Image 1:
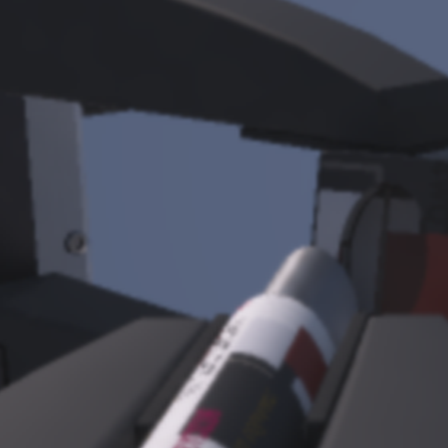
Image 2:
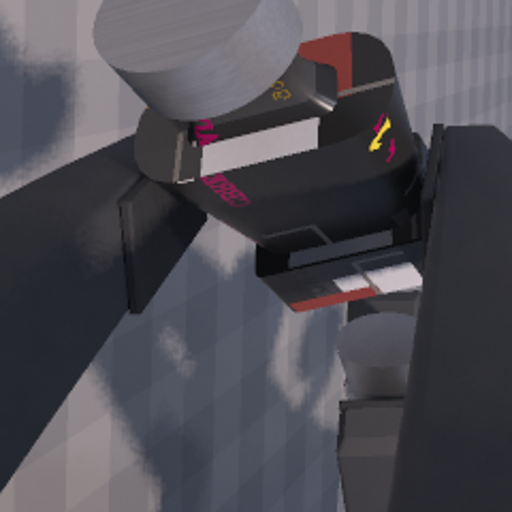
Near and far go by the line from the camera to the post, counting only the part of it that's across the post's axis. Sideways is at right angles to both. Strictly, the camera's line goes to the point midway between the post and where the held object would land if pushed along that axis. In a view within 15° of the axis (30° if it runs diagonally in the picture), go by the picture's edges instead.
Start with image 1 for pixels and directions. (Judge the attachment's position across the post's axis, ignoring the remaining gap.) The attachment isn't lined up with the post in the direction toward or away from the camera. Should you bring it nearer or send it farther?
Farther

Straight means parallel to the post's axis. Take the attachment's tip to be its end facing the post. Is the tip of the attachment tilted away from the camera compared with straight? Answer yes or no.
no

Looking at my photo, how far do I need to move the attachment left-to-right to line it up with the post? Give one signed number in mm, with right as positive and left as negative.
-4.3 mm

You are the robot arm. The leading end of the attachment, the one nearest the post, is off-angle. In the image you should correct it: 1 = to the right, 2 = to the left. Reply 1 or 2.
1
